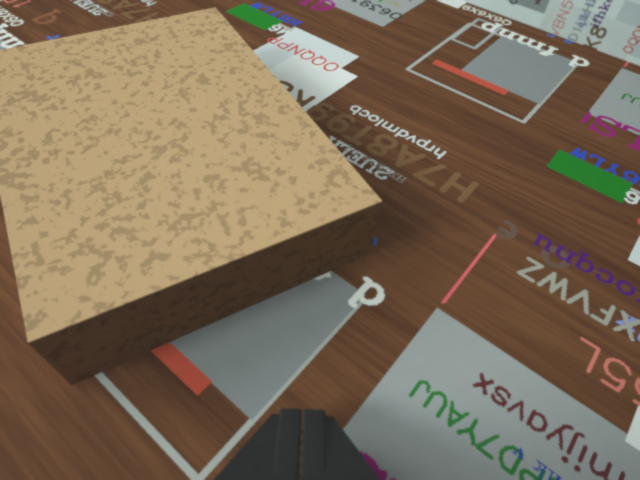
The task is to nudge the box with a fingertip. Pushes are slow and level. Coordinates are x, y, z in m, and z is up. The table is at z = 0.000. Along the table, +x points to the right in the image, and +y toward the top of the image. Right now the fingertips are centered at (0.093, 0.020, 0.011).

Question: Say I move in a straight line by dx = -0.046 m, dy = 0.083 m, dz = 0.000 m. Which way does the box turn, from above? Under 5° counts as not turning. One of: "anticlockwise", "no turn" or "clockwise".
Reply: no turn

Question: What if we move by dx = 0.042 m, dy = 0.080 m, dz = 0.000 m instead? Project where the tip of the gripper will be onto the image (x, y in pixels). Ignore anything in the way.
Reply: (419, 204)
